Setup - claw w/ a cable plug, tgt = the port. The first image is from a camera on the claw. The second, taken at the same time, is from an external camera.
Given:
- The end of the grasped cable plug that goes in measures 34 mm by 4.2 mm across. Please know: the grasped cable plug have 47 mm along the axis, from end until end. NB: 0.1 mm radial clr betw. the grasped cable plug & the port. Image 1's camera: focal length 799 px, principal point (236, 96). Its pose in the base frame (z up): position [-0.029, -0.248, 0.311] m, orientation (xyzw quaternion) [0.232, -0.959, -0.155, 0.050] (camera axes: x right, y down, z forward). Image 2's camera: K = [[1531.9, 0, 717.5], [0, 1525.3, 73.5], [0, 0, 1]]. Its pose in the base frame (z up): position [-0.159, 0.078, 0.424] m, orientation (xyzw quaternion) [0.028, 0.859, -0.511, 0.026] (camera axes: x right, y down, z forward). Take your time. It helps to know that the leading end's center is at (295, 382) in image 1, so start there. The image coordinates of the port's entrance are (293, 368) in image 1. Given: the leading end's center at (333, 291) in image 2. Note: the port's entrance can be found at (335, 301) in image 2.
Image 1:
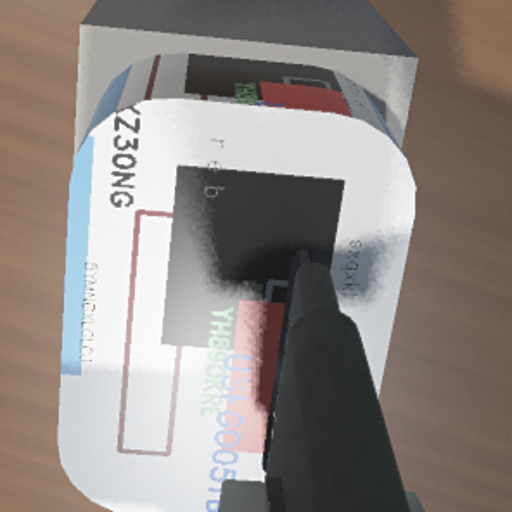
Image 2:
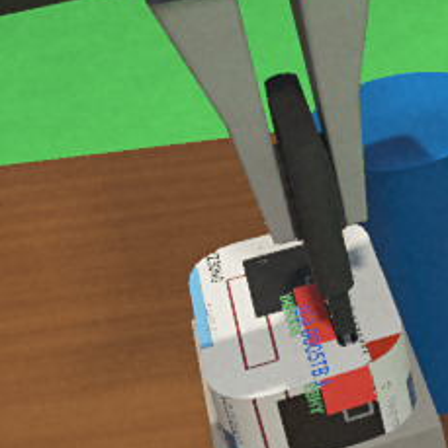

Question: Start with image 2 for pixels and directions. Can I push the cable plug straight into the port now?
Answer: Yes. It's lined up and straight, so slide it straight in.
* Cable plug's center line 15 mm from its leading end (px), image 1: (309, 476)
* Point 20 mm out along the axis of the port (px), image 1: (310, 493)
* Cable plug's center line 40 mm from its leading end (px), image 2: (297, 135)
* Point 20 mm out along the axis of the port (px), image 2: (317, 226)
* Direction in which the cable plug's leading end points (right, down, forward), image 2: [0.07, 0.87, 0.48]
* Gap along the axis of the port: 2.6 mm
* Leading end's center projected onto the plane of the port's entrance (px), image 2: (335, 301)
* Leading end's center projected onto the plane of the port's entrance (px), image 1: (293, 368)
